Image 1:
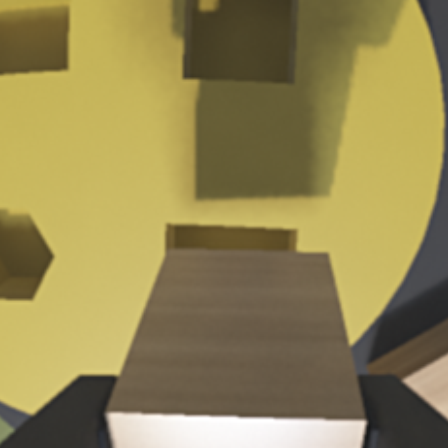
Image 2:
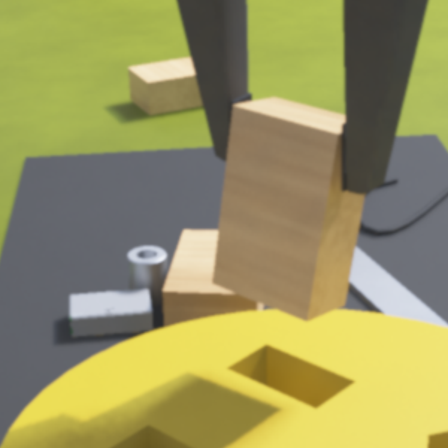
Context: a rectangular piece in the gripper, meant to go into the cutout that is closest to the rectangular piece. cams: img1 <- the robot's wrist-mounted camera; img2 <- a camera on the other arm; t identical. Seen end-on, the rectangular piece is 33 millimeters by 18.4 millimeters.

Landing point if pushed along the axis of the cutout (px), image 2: (276, 372)
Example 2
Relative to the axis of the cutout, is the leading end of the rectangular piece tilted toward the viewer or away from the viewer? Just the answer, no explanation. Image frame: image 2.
Toward
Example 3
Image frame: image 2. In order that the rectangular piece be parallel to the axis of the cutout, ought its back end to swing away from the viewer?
No
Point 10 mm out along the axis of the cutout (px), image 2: (290, 345)
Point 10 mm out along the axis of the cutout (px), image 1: (229, 273)
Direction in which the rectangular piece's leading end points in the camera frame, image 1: [0.06, -0.52, 0.85]
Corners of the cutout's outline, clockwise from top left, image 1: (165, 223), (298, 229), (292, 299), (165, 293)
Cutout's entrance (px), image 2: (290, 374)
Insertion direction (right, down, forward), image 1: [0.01, -0.39, 0.92]
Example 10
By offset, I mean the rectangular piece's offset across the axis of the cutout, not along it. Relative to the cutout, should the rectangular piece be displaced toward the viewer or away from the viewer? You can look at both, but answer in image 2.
Toward the viewer
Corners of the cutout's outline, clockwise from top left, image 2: (225, 368), (266, 343), (356, 381), (316, 409)
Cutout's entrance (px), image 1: (230, 261)
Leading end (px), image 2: (277, 294)
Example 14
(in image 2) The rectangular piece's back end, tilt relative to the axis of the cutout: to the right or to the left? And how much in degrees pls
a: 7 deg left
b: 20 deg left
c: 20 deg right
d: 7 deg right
d
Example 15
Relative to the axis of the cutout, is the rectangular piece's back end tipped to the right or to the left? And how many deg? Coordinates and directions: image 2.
Right, 7 deg
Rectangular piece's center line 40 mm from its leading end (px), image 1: (238, 415)
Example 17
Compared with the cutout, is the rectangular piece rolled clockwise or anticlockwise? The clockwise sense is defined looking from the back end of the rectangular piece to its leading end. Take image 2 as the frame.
Anticlockwise
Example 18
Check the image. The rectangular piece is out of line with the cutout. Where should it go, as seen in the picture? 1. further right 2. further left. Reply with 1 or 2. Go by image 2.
1
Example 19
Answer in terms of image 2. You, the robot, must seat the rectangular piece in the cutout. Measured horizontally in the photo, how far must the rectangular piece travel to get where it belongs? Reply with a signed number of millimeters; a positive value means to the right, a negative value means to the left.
+4.0 mm
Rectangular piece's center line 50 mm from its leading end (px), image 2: (303, 118)
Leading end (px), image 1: (247, 290)
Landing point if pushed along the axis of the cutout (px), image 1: (246, 257)
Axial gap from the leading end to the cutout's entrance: 25.8 mm
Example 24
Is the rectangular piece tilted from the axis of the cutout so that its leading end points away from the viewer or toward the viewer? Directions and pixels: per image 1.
Toward
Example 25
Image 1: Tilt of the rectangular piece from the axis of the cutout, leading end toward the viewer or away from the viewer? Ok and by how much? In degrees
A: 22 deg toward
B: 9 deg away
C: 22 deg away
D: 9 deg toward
D
